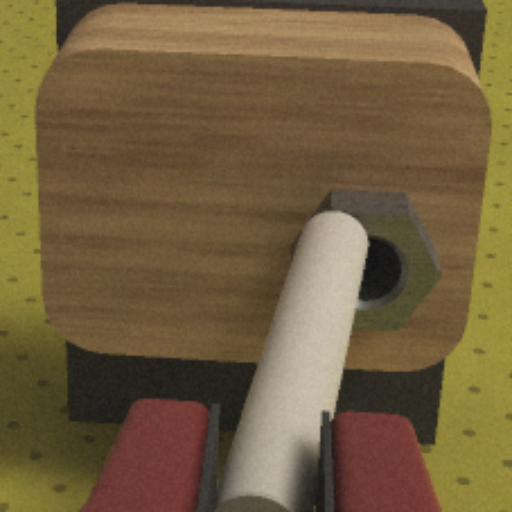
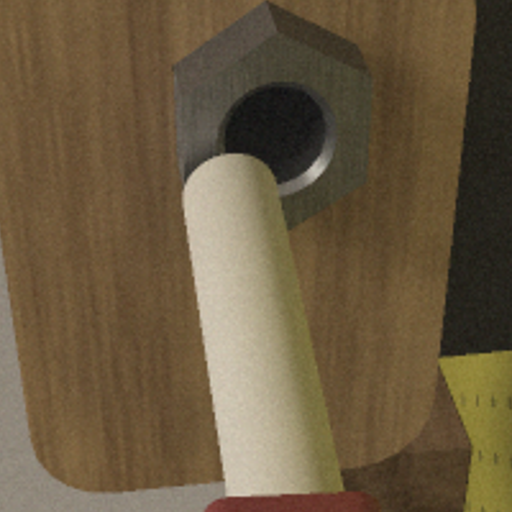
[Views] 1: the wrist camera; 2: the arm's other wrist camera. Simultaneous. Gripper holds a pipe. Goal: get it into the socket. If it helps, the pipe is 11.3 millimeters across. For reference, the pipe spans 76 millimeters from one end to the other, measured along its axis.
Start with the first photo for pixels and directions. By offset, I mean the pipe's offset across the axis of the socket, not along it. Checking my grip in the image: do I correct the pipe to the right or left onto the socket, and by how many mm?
Right, 4.9 mm
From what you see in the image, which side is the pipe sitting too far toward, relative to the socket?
The left
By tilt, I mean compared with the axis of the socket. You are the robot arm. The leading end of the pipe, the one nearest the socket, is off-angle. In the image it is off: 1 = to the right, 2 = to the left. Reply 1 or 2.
1
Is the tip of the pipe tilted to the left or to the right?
The tip is tilted to the right.
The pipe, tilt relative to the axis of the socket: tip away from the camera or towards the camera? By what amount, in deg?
2° away
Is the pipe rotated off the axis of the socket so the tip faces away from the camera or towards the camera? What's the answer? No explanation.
away
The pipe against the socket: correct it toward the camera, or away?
away
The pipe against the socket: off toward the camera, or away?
toward the camera
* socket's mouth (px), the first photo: (365, 272)
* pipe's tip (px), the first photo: (334, 242)
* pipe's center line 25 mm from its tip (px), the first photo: (315, 314)
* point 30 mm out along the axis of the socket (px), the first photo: (374, 369)
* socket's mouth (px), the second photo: (276, 141)
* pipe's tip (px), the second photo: (229, 195)
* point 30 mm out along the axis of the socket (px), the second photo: (320, 276)
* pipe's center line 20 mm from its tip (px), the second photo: (249, 304)
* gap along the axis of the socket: 0.9 mm
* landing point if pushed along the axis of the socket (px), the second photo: (228, 191)
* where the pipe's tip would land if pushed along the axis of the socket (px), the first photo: (334, 240)
